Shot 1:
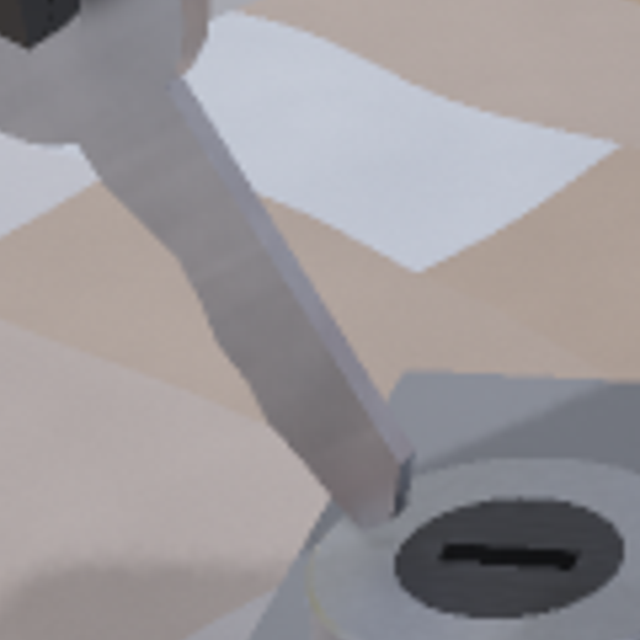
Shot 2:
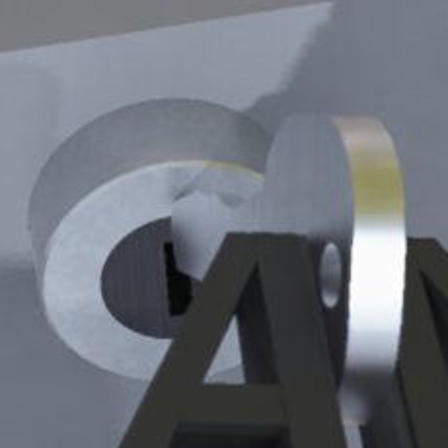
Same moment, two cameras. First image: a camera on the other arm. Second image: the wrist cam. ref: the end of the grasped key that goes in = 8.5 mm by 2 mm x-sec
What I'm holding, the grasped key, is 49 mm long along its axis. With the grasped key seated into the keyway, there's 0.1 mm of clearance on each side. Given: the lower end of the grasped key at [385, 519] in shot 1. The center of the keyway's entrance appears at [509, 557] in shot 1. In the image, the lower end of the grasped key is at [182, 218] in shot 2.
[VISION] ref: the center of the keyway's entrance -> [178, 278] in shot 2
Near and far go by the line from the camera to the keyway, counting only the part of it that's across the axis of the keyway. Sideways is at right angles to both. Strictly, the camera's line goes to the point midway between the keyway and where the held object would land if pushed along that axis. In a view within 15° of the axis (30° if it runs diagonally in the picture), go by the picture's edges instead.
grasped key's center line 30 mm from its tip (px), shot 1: [124, 103]
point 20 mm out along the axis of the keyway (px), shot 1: [482, 266]
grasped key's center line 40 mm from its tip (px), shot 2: [326, 266]
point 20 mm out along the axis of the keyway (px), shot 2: [218, 422]
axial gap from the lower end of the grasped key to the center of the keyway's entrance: 1.8 mm
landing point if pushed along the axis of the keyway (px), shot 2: [179, 207]
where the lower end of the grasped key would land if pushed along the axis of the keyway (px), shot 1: [388, 544]

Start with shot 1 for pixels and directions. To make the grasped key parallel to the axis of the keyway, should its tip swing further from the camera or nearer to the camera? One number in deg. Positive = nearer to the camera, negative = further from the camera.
-18

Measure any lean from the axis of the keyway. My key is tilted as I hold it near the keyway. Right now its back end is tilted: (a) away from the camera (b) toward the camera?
a

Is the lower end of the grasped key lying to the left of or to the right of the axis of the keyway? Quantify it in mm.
left, 7.5 mm

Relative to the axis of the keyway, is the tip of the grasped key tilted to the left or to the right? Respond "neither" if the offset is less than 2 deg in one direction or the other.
right

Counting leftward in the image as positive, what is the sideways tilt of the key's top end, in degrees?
25°

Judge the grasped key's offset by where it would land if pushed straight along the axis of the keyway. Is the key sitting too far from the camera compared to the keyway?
Yes

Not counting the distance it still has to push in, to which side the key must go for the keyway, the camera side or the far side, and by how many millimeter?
To the camera side, 3.1 mm.

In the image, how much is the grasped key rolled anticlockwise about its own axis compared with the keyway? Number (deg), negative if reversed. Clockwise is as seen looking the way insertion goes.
-12

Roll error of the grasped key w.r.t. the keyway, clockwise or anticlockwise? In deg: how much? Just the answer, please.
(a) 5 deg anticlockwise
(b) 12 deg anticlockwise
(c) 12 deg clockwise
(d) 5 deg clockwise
c
